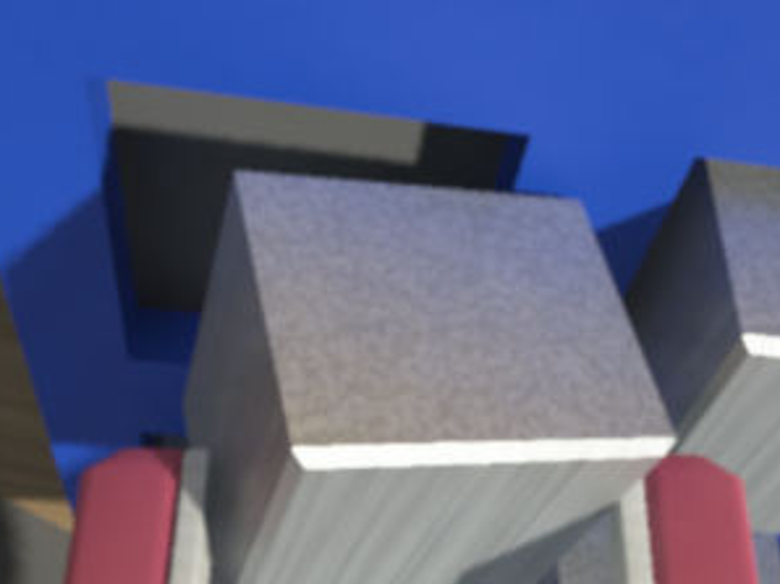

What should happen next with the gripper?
Swing the held workpiece's back end 13° left, pivoting on its leading end. Turn it 10° counterclockwise, as seen from its back end. Shift the held workpiece 5.4 mm left. Then guide it straight in.
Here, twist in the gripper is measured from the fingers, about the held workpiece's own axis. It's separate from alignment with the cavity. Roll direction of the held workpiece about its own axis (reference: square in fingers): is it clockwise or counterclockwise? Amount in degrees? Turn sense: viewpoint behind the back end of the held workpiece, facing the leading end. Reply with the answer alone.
clockwise, 19°
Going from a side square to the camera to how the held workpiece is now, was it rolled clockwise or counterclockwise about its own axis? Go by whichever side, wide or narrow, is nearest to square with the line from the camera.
clockwise
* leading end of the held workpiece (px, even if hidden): (365, 301)
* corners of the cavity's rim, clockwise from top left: (83, 76), (531, 135), (449, 390), (128, 359)
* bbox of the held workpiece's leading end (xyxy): [192, 172, 562, 390]
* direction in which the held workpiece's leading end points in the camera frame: [-0.23, -0.88, 0.42]
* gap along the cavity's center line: 3.7 mm
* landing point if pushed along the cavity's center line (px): (365, 267)
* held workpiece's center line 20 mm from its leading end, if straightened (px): (359, 513)
